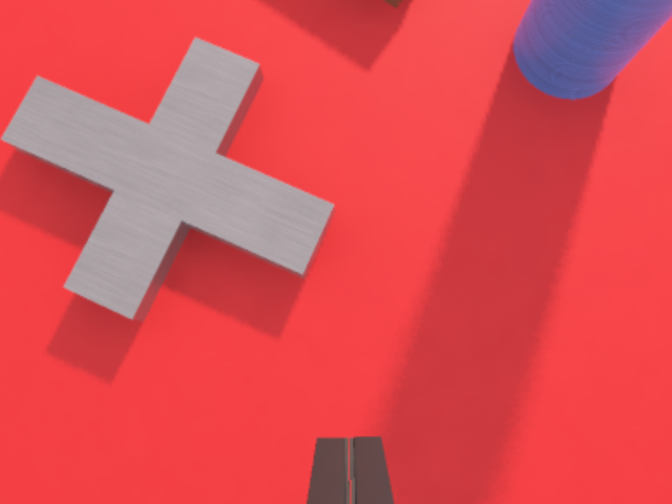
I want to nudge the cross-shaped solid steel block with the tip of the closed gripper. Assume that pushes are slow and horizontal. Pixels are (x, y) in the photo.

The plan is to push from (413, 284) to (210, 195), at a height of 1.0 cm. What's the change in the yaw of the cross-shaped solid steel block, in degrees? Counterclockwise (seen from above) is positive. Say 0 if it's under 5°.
0
